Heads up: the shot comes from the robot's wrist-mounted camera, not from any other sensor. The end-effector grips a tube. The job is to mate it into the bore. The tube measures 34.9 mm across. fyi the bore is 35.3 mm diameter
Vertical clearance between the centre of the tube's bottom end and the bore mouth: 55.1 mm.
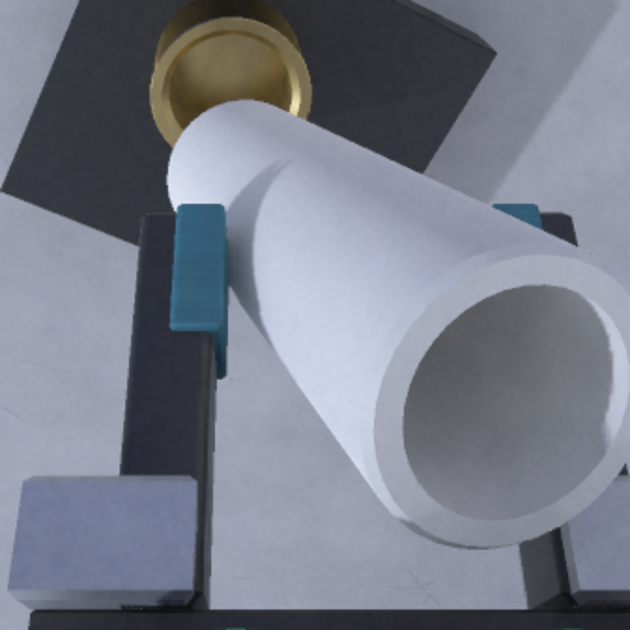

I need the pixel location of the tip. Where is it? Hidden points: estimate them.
[243, 176]

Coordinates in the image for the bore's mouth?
[231, 97]

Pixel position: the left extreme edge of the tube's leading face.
[168, 187]

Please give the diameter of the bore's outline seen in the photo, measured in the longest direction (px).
124

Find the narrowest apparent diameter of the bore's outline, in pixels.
117

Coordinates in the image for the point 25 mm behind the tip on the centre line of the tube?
[274, 201]

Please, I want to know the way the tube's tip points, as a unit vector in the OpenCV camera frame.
[-0.27, -0.22, 0.94]

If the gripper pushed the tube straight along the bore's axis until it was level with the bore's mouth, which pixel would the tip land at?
[235, 97]

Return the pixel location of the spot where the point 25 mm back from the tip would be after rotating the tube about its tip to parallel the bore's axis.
[248, 226]

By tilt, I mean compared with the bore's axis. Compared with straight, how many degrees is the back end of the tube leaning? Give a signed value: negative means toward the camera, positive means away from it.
-10.7°

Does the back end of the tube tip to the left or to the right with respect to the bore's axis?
Right

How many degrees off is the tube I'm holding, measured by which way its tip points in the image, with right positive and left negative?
-13.0°
